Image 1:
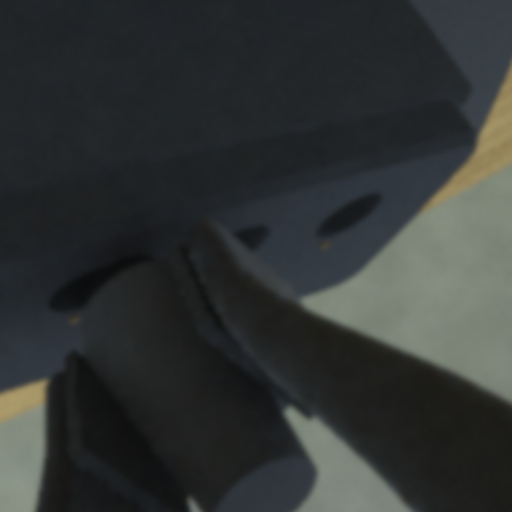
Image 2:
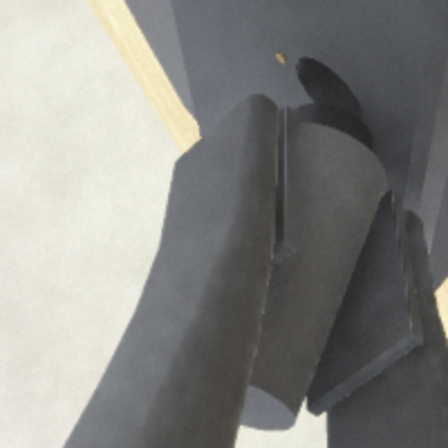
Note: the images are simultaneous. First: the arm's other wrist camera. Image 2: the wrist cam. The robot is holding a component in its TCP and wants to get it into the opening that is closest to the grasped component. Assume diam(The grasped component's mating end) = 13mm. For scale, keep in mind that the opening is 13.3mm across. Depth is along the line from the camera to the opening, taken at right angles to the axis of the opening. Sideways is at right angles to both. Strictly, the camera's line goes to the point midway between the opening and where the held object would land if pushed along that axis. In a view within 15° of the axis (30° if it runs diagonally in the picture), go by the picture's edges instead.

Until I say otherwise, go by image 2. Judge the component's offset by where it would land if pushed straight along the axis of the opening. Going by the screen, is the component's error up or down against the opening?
The error is down on the screen.
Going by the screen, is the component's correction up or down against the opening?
The correction is up on the screen.
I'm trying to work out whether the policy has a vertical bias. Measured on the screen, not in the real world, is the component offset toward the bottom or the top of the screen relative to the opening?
Bottom
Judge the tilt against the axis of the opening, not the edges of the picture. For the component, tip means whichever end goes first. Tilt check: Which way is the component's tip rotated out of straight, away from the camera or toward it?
The tip is rotated 17° away from the camera.
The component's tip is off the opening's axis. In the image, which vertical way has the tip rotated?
Up
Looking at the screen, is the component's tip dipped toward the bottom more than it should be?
No
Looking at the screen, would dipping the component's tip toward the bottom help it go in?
Yes
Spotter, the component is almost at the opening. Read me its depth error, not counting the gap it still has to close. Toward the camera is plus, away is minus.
-2.2 mm
